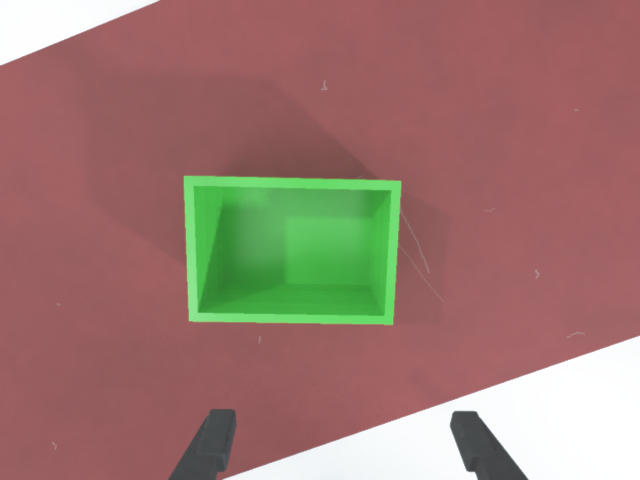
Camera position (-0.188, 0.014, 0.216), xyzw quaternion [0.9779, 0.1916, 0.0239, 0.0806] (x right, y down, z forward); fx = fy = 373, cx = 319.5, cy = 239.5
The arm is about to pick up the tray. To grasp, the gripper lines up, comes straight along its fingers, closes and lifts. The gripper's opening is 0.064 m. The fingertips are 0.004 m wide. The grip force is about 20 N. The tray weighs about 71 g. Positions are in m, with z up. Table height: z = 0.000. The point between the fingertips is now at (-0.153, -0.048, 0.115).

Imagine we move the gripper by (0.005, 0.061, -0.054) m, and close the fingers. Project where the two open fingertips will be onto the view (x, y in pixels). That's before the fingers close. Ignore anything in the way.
(324, 214) and (476, 217)

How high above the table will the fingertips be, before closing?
0.061 m

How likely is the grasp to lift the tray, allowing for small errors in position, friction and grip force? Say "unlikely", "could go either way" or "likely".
unlikely
